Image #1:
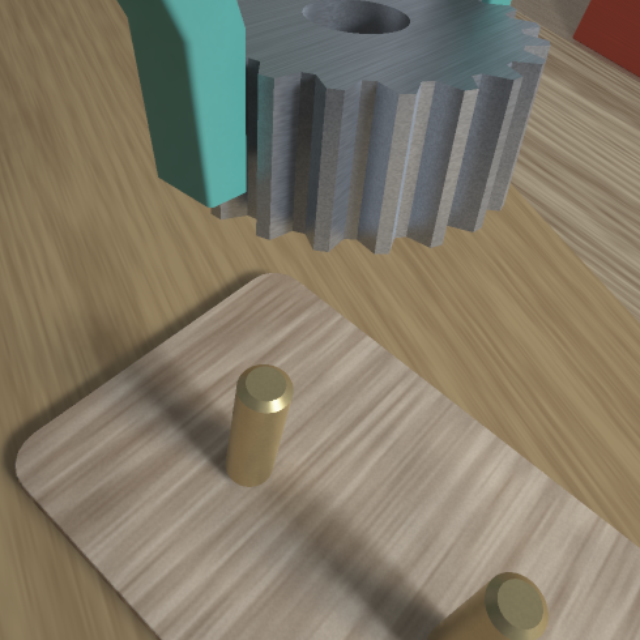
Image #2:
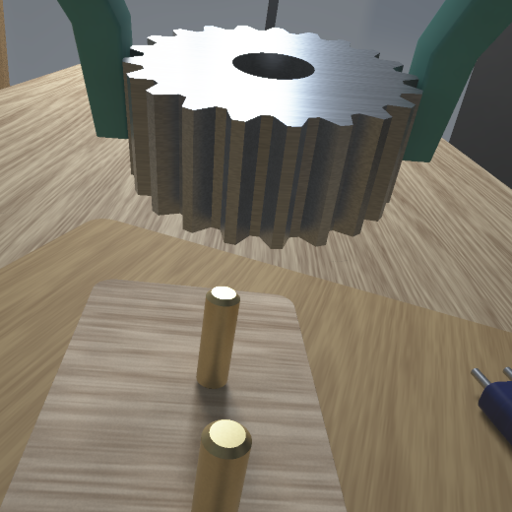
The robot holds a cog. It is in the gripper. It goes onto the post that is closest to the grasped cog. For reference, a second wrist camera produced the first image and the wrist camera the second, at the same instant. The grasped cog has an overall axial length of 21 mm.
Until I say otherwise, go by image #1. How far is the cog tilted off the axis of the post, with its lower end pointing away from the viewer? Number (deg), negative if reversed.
-9.2
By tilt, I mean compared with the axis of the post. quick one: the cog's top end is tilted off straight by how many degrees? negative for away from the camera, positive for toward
-9.2°
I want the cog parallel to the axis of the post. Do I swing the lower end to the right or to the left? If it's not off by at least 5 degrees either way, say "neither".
Left
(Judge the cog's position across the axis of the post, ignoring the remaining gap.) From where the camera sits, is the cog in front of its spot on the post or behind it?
in front
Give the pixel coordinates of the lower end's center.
(341, 155)
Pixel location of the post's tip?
(266, 383)
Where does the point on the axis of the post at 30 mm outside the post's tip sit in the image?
(282, 305)
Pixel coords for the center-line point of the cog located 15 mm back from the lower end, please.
(351, 61)
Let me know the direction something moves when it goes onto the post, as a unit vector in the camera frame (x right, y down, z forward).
[-0.18, 0.63, 0.75]
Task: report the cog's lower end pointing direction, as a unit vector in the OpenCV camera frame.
[-0.08, 0.76, 0.64]
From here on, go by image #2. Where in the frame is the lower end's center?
(261, 172)
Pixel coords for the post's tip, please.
(227, 433)
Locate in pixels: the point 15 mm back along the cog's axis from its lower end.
(269, 100)
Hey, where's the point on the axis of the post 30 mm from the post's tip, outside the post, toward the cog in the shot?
(243, 343)
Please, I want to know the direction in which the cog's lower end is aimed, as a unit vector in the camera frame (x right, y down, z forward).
[-0.08, 0.76, 0.64]
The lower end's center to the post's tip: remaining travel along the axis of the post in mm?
71 mm
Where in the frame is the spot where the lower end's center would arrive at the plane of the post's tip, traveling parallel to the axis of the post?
(221, 421)
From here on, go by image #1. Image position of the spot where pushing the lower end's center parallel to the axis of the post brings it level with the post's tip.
(283, 391)
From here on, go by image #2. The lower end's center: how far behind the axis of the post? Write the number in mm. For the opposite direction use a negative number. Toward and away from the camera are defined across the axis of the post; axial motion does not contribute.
4
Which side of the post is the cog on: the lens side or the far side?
the far side
